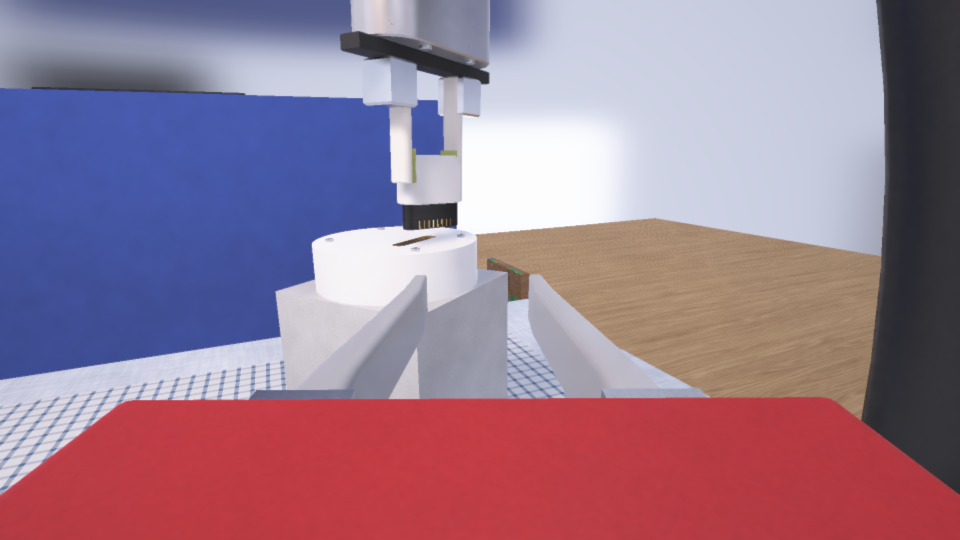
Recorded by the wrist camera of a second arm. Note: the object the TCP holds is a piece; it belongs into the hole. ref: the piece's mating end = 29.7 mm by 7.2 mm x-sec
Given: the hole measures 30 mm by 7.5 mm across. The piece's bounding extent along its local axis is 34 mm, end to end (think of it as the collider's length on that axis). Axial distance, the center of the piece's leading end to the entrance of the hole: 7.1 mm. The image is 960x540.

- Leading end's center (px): (431, 227)
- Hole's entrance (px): (414, 240)
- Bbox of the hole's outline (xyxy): [391, 235, 435, 246]
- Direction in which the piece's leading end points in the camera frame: [-0.01, 0.98, 0.22]
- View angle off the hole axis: 80°
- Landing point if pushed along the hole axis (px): (431, 242)
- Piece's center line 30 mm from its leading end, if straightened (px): (428, 163)
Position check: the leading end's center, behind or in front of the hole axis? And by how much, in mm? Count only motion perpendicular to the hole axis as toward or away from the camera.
Can't tell exactly from this view: somewhere between 11 mm in front and 0 mm. A closer look or another angle would help.
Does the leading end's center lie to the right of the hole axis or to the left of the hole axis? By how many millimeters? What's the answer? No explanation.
Right, 8 mm
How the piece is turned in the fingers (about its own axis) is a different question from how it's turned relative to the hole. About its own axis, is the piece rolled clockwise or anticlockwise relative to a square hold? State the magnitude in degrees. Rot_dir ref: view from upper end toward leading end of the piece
Clockwise, 19°
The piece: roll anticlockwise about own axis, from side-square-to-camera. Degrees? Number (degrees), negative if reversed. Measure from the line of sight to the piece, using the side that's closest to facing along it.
35
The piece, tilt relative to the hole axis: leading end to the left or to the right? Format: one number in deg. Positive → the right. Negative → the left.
-1
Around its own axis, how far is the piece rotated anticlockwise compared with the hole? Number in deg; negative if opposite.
-20
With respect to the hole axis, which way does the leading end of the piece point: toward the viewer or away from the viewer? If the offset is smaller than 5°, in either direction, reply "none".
none
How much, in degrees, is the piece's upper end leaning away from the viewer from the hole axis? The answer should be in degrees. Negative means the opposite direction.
1
